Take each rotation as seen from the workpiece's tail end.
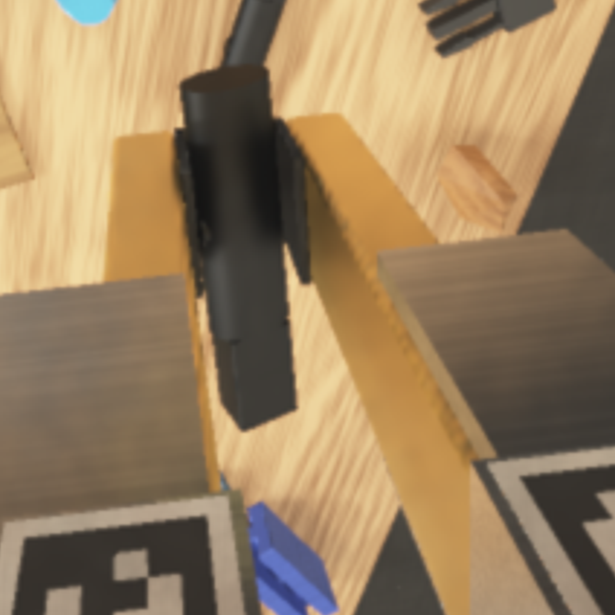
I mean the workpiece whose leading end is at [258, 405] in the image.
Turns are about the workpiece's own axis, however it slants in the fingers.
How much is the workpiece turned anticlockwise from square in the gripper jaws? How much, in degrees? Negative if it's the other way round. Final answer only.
20
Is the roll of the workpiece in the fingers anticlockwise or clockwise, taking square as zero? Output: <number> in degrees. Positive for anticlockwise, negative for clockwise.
20
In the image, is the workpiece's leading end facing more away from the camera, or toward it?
Away
